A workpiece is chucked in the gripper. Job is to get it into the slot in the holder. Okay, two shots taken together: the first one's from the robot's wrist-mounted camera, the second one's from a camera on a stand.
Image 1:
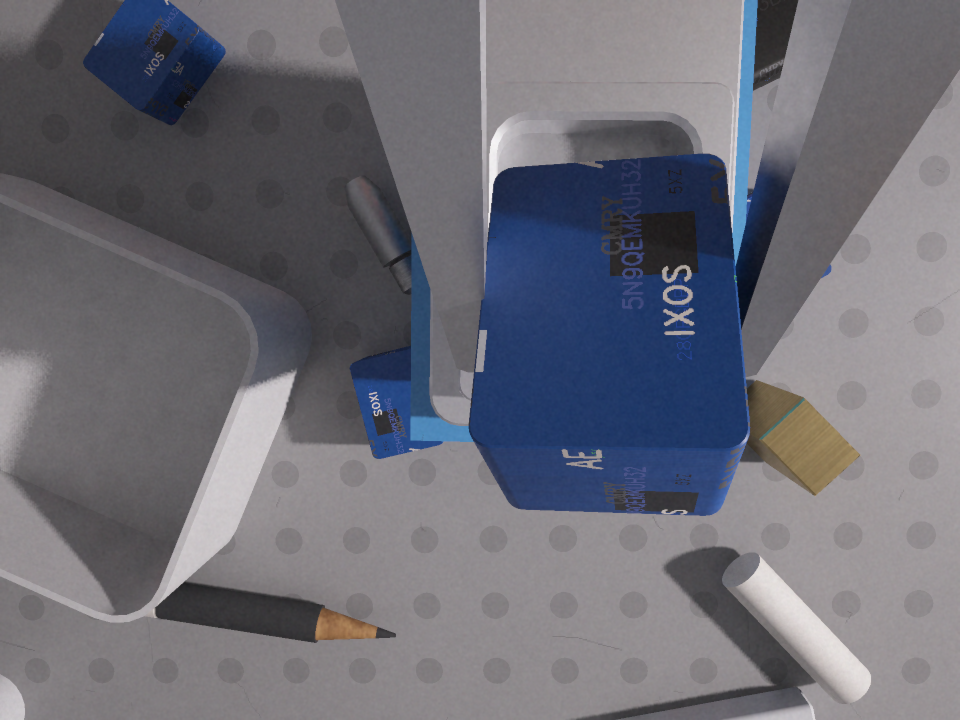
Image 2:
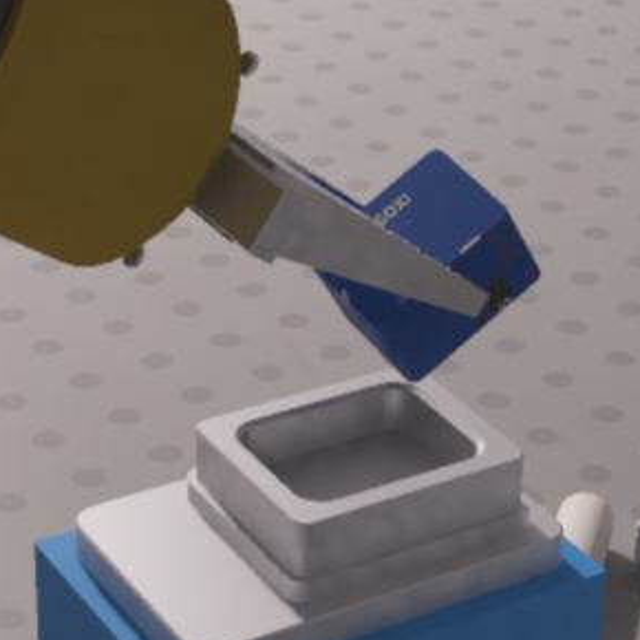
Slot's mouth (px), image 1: [592, 246]
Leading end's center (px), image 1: [611, 380]
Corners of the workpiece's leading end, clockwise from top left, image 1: [521, 272], [707, 265], [725, 517], [504, 509]
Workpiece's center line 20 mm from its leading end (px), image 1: [605, 305]
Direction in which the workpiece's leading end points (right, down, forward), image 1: [0.20, 0.46, 0.87]
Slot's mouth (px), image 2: [359, 439]
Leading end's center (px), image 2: [443, 295]
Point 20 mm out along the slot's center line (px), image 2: [361, 359]
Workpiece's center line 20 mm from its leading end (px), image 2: [412, 244]
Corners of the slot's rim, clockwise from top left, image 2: [229, 428], [404, 379], [489, 449], [310, 504]
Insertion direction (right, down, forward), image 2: [-0.05, 0.90, 0.44]
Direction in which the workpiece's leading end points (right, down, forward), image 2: [0.32, 0.56, 0.77]
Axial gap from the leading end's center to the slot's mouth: 30.3 mm
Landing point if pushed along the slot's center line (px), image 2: [438, 416]
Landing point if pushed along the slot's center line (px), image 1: [588, 359]
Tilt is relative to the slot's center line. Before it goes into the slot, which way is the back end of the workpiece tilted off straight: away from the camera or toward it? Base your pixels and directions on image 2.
The back end is tilted 28° toward the camera.
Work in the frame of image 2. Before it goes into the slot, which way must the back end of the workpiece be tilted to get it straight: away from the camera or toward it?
The back end must be tilted 28° away from the camera.
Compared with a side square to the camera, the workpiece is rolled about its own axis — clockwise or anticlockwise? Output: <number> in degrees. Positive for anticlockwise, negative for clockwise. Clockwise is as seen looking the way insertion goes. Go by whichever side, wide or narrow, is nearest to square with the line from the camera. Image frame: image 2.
12
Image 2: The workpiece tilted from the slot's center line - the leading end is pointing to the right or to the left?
Right
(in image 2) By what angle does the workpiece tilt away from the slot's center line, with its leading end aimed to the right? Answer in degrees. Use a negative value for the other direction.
21
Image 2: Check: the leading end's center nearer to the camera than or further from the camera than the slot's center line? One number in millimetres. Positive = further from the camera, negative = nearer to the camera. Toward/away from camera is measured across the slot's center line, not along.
10.9
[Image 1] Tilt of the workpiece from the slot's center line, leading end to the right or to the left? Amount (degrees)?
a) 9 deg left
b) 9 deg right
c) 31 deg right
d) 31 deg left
b
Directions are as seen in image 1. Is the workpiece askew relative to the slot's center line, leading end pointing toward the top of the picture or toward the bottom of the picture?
Down
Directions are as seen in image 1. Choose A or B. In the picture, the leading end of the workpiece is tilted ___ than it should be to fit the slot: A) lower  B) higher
A
